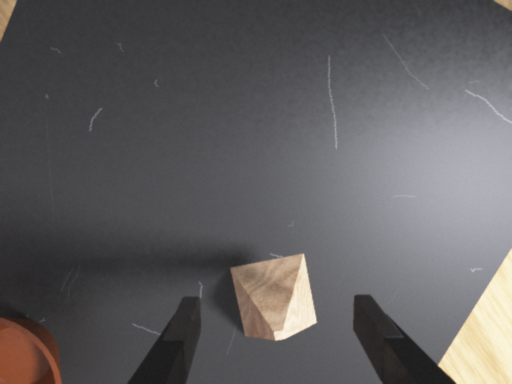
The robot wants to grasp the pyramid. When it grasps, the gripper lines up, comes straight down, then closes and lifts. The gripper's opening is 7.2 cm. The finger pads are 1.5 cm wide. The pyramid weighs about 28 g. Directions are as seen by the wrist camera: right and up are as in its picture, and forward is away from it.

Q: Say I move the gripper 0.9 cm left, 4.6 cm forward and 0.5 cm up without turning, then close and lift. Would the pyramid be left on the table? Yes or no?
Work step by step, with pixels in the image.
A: Open fingertips: (198, 280) and (317, 278)
Their height above the table: 2.4 cm
Way in: clear.
The fingers overlap it by 0.6 cm from their tips.
They meet a corner or a slope.
That's too steep for friction to hold.
Answer: Yes

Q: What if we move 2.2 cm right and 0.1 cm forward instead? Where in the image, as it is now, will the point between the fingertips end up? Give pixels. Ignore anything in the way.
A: (323, 312)

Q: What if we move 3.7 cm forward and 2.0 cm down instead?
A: (273, 325)

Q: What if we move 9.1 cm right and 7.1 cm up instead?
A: (470, 163)

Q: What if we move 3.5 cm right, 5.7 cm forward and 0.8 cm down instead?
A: (326, 295)
